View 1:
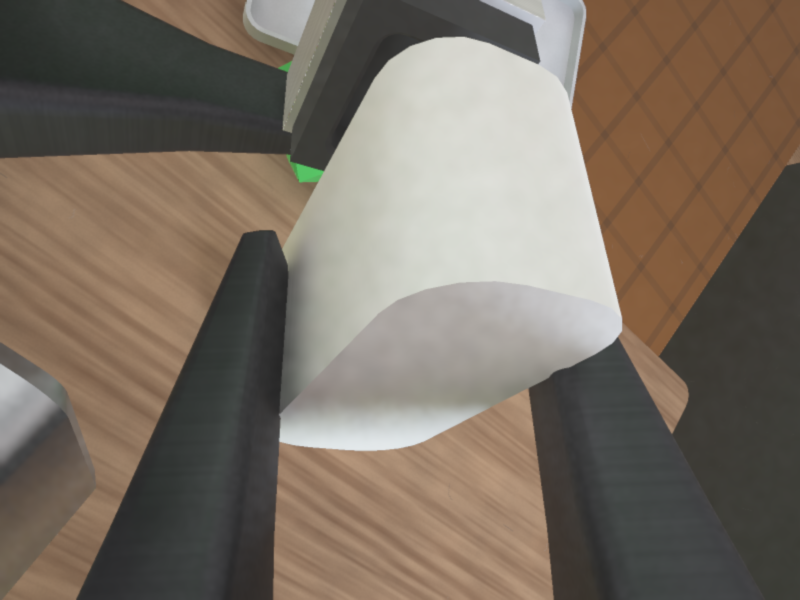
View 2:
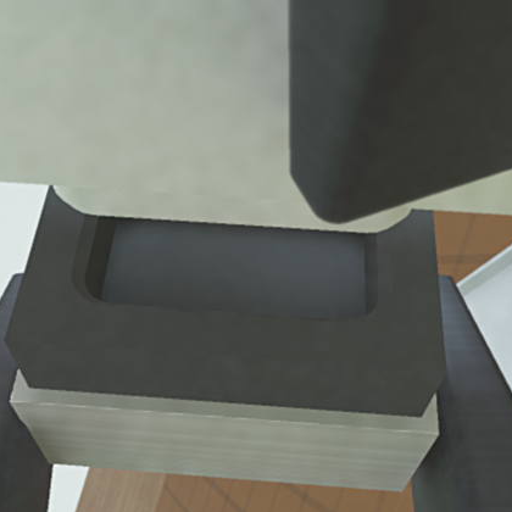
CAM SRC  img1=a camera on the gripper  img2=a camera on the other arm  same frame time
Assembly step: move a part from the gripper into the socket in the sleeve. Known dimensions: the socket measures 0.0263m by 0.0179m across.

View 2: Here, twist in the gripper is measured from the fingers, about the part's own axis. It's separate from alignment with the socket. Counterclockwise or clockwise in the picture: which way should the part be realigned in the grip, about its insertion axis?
counterclockwise
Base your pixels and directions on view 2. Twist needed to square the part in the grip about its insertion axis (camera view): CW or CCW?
CCW
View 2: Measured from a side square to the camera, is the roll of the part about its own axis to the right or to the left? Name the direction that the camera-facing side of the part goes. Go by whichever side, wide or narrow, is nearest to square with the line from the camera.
Left
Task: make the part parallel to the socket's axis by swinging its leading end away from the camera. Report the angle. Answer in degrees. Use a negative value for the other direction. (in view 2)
0
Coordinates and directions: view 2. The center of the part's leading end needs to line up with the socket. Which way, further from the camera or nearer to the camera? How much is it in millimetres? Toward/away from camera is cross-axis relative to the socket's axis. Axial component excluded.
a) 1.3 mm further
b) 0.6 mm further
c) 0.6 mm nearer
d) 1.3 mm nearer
a
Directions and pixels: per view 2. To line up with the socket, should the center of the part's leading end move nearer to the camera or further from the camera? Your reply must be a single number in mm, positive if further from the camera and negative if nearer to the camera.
+1.3
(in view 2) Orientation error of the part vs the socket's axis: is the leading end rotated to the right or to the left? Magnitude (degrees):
0 degrees
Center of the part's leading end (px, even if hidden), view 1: (398,165)
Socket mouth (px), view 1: (403,116)
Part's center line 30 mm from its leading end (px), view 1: (405,340)
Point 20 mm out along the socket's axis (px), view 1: (408,213)
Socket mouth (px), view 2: (236,225)
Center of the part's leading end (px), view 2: (238,142)
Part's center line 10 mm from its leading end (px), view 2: (240,22)
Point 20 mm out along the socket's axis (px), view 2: (239,25)
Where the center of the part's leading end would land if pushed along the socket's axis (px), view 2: (236,236)
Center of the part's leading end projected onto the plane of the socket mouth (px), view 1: (396,114)
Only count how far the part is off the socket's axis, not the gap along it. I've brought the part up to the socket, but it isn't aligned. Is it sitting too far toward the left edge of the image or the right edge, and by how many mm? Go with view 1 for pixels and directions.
The left edge, 1.2 mm
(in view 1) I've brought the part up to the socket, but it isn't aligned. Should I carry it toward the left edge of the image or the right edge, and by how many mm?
The right edge, 1.2 mm
